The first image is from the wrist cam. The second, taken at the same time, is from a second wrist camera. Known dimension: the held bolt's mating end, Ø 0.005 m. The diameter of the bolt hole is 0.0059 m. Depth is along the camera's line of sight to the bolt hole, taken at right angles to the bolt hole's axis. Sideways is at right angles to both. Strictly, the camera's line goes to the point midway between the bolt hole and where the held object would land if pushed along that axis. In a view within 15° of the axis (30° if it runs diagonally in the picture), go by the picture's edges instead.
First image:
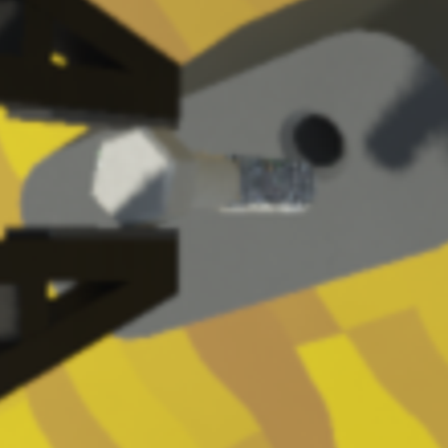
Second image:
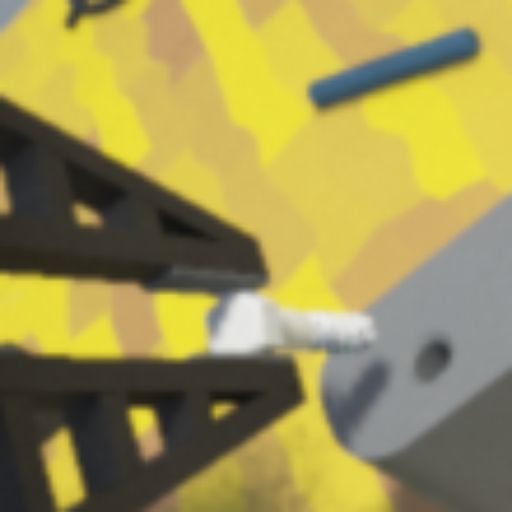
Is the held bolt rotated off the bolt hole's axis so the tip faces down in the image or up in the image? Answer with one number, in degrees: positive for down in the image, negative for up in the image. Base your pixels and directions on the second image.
-16
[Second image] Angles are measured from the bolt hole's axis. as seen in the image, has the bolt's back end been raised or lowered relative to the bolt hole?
it's been lowered.
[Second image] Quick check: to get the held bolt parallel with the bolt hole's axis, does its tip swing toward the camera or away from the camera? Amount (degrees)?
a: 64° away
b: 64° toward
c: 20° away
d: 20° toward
d
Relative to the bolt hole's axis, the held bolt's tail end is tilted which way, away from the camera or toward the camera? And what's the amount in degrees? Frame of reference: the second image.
20° toward
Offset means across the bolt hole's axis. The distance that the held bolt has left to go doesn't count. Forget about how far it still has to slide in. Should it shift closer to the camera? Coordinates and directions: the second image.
Yes
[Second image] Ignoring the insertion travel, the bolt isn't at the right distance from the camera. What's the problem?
It's too far from the camera.
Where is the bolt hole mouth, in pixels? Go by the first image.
(314, 145)
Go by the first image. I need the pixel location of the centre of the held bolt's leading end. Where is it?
(295, 185)
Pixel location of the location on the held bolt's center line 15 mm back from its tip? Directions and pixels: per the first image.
(209, 181)
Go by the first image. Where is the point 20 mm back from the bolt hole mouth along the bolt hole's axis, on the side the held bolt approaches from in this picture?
(217, 226)
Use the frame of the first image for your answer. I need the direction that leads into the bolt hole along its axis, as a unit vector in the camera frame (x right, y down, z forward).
[0.50, -0.41, 0.77]
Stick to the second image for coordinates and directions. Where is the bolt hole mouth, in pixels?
(427, 357)
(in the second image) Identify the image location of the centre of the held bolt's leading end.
(358, 334)
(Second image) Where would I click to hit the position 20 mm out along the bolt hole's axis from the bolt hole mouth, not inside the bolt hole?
(334, 291)
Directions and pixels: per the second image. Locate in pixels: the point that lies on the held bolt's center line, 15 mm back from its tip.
(292, 331)
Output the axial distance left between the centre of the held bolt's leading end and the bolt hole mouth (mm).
11
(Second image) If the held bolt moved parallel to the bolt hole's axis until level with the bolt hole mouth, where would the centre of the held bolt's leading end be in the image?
(406, 367)
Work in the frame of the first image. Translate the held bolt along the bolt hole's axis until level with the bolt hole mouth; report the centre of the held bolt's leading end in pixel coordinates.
(343, 144)
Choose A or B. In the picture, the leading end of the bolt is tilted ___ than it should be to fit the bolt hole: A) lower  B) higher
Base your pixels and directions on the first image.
A
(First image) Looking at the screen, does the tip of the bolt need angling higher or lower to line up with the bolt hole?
Higher
